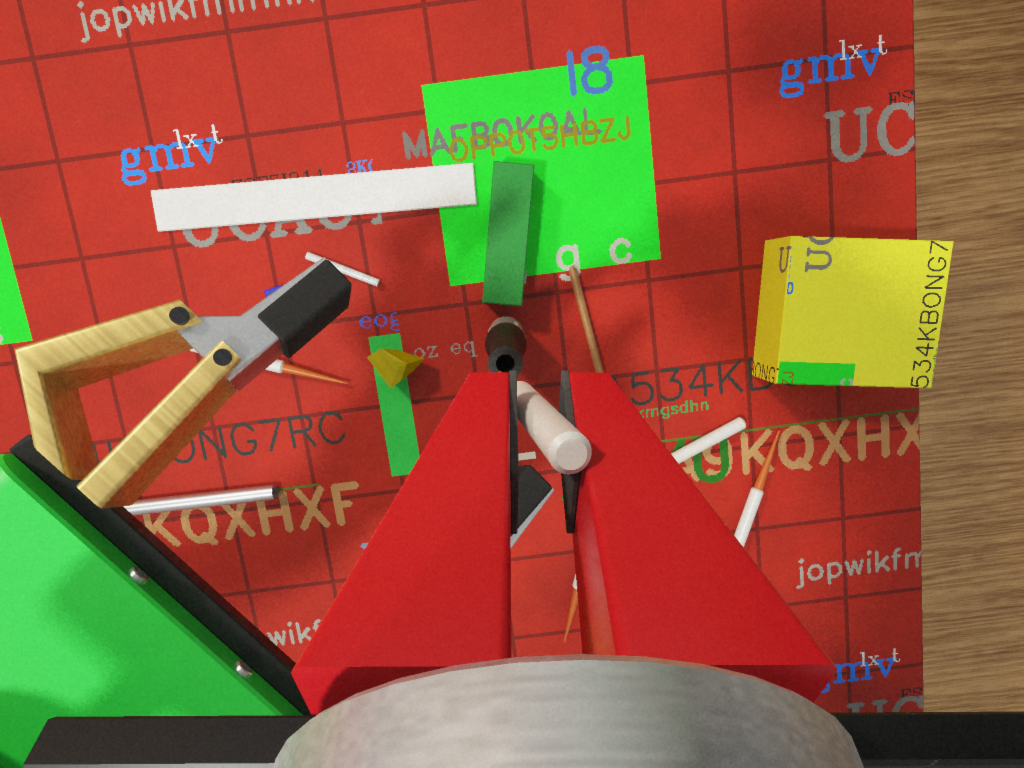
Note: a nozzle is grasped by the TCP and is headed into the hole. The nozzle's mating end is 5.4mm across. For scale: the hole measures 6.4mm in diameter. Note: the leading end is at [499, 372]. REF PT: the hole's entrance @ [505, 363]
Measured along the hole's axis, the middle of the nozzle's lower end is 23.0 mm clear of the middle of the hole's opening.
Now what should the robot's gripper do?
Tilt the nozzle's rear end 8 degrees left, pivoting on its leading end. Shift the nozzle 1.6 mm right. Then guide it straight in.
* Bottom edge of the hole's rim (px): [505, 373]
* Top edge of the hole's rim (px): [505, 354]
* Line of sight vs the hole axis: 7 degrees
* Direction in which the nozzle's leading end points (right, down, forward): [-0.15, -0.17, 0.97]
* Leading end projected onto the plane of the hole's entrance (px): [500, 363]
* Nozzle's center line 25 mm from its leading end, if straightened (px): [498, 386]
